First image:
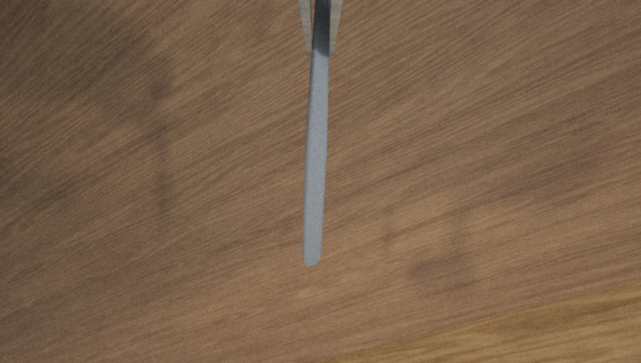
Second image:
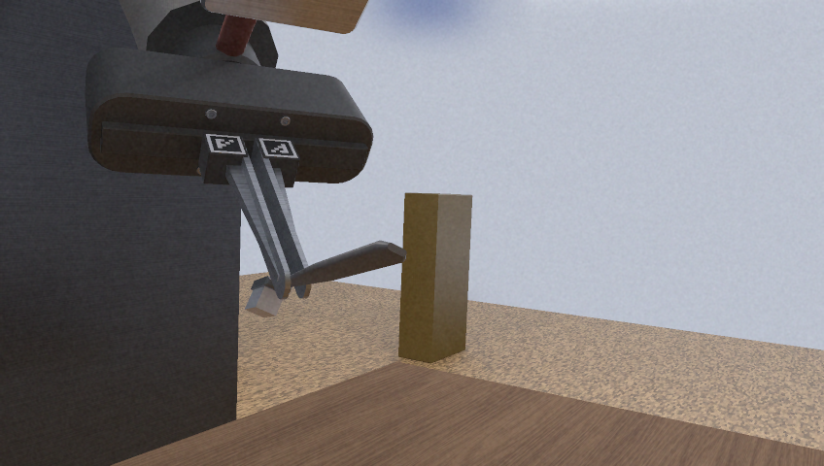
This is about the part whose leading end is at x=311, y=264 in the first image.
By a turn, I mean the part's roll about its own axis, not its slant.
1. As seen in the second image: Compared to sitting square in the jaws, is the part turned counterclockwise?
No

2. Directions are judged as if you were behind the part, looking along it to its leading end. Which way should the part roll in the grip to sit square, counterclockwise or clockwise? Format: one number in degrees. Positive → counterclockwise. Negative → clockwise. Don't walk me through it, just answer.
-26

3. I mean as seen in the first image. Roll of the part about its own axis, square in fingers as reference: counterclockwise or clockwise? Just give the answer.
Counterclockwise

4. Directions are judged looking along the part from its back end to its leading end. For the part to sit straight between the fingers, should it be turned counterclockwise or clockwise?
Clockwise
